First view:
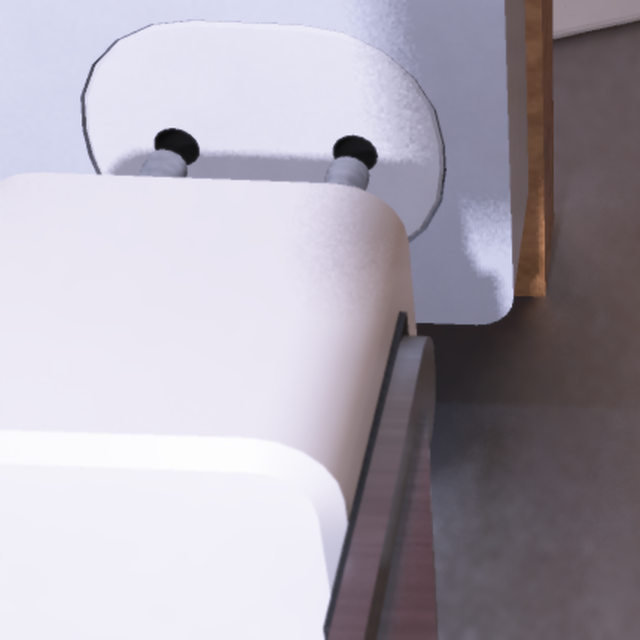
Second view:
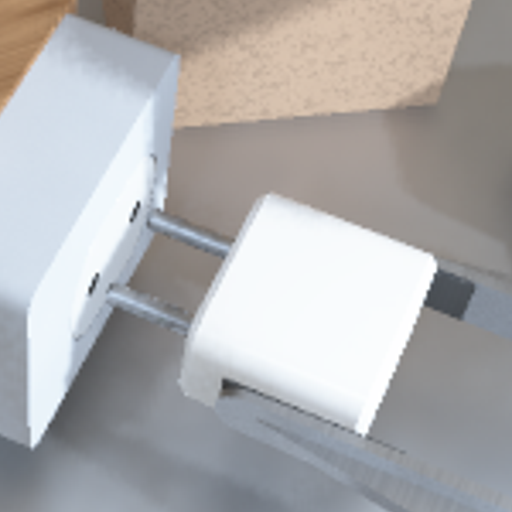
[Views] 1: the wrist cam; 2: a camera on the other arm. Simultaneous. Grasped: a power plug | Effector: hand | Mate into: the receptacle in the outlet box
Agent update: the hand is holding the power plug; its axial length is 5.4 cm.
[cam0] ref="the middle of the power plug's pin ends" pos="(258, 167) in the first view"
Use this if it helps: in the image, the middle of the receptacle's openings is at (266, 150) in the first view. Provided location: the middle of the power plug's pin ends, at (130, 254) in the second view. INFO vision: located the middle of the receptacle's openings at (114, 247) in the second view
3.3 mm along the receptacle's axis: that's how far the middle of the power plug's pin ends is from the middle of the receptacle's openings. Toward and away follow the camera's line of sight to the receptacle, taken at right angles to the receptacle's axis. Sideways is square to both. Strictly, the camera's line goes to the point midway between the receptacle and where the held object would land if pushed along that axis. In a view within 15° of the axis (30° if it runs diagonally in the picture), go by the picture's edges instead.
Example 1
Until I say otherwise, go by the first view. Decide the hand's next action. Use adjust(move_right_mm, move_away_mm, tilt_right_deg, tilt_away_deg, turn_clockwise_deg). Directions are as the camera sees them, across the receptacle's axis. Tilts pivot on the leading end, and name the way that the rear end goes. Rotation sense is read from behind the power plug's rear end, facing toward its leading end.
adjust(0.0, 0.0, 0, 0, 0)
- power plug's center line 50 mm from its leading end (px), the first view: (107, 530)
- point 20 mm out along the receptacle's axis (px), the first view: (218, 265)
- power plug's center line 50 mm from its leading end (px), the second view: (377, 354)
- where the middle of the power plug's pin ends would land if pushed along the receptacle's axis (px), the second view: (114, 247)
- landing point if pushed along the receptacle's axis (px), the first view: (266, 150)
